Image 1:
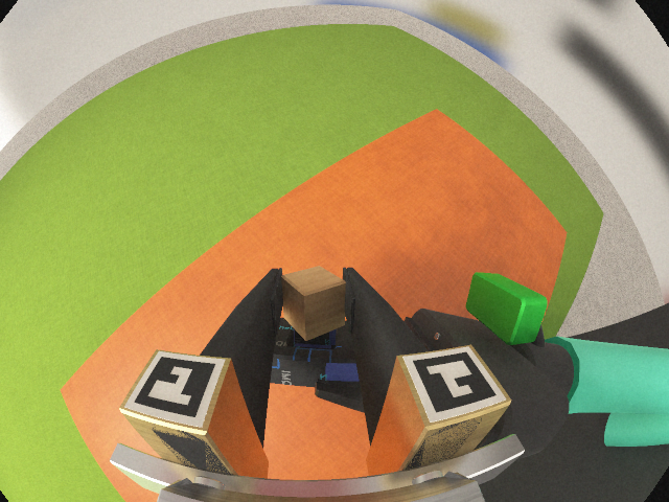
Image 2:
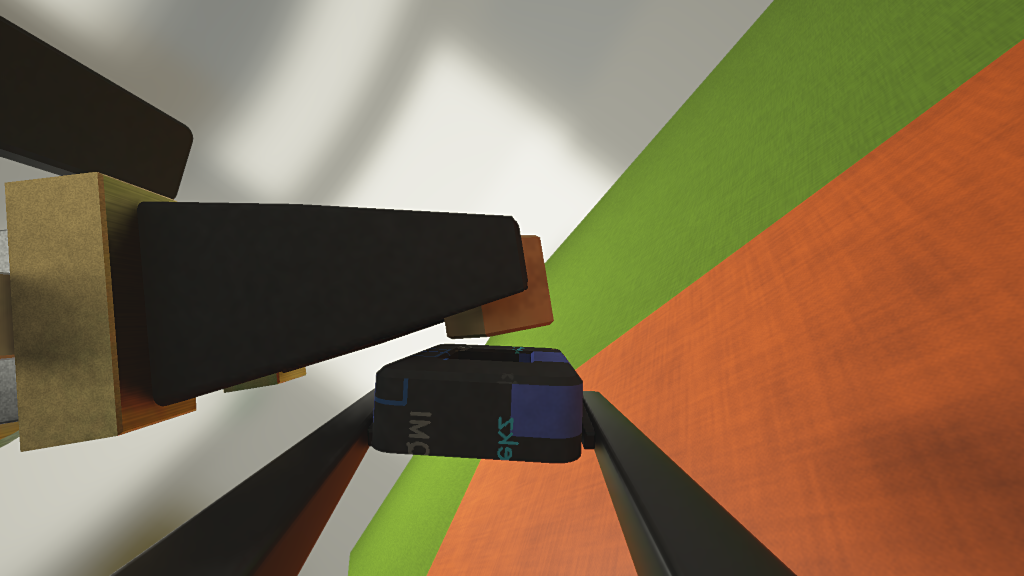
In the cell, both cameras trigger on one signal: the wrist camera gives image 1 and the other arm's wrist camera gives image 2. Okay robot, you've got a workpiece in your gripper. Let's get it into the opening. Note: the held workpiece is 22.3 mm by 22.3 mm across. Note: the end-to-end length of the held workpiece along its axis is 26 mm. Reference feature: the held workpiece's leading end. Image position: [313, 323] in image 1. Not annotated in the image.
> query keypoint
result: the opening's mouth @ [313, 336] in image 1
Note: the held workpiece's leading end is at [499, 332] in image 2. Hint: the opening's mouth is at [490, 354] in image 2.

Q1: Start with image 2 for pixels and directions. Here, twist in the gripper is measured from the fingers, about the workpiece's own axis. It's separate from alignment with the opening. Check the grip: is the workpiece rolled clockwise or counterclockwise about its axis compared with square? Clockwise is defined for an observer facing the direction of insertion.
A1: counterclockwise

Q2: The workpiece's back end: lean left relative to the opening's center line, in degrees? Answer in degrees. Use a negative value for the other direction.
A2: 11

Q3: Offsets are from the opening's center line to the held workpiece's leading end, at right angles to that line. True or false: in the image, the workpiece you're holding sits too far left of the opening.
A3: False

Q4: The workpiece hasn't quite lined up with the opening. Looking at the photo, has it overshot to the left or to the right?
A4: It has overshot to the right.

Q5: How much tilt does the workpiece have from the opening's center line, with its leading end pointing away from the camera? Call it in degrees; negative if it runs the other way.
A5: -1

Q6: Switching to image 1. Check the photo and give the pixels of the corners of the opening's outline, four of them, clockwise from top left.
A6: [294, 325], [336, 327], [335, 348], [286, 345]

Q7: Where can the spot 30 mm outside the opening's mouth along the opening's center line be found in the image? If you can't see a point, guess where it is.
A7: [313, 279]

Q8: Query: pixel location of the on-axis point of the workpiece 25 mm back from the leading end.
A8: [313, 278]

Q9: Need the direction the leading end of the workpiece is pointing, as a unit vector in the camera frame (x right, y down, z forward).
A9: [-0.01, 0.93, 0.36]

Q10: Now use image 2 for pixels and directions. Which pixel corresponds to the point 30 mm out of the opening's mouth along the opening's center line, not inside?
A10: [494, 249]

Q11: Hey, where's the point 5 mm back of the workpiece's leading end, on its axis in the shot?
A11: [496, 314]

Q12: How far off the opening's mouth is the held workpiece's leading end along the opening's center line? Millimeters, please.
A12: 6 mm

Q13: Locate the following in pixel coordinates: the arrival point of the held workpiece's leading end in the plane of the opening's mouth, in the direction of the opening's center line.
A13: [498, 354]

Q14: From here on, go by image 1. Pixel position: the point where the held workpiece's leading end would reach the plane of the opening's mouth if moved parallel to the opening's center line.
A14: [313, 334]
